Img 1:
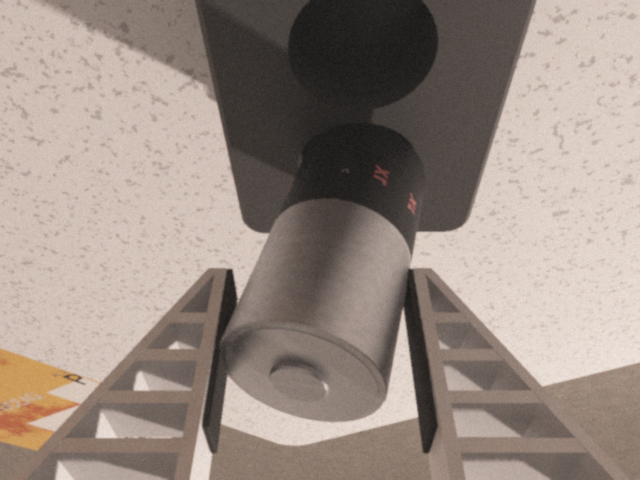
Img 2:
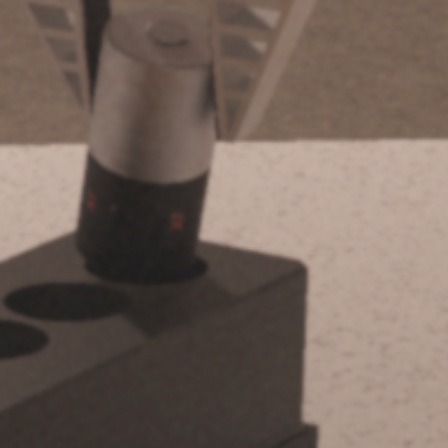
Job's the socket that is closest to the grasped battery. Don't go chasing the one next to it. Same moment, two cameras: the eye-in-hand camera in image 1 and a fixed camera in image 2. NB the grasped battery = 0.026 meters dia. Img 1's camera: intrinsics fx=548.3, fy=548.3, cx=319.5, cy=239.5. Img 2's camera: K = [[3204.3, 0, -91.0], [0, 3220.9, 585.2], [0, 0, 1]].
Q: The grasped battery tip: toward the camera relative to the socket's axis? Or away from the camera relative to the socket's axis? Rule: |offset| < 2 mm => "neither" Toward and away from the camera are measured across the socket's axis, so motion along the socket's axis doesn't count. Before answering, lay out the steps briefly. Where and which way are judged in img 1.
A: Img 1: tip at (363, 175), socket at (357, 169)
Img 2: tip at (135, 248), socket at (146, 266)
Let g be the gap along the axis, d the offset away from img 1's camera, and s the offset to the right in img 1
s ≈ 1.3 mm
In img 1 it looks 1.4 mm out along the axis: 0.72 g + 0.7 d - 0.01 s = 1.4
In img 2 it looks 3.7 mm out along the axis: 0.95 g + 0.26 d + 0.14 s = 3.7
Solving: g = 4.4 mm, d = -2.5 mm
Final answer: toward
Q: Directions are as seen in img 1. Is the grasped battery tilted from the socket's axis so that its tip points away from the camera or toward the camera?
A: away
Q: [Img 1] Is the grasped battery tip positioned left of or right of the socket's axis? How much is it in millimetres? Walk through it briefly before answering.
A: Tip at (363, 175), socket at (357, 169)
Gap along the axis ≈ 4.4 mm
Pushed straight in, it lands at (362, 160)
Its miss has a component of 6.0 px right
Scale that way ≈ 4.6 px/mm
Offset = 6.0 / 4.6 = 1.3 mm
Final answer: right, 1.3 mm
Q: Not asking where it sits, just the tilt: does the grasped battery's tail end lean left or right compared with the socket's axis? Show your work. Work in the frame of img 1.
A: Tip at (363, 175)
50 mm back along its center line: (300, 378)
If it were straight, that would be at (377, 408)
The difference has a component of 73.0 px left
At about 6.55 px/mm, that's 73.0 / 6.55 = 11.1 mm
Its tail end leans asin(11.1 / 50) = 13° that way, so its tip points right
Final answer: left
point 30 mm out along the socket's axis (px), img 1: (362, 284)
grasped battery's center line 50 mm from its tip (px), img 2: (168, 36)
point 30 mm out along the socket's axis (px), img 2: (149, 127)
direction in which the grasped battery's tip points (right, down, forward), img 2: [-0.09, 0.78, 0.61]
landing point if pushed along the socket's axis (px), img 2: (134, 268)
